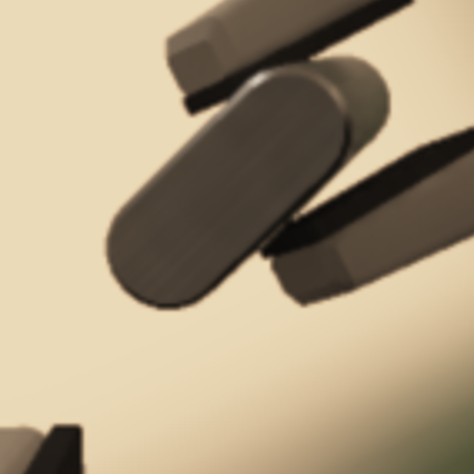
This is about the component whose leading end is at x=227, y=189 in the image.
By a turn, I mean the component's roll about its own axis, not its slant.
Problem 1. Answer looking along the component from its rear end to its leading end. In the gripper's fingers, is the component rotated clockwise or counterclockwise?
Clockwise
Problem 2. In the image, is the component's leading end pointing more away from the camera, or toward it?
Toward
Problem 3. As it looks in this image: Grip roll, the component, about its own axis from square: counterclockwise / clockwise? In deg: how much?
18.0 deg counterclockwise
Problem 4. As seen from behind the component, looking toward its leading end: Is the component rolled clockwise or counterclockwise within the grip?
Clockwise
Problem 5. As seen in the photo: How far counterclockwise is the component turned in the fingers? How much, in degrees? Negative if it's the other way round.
18.0
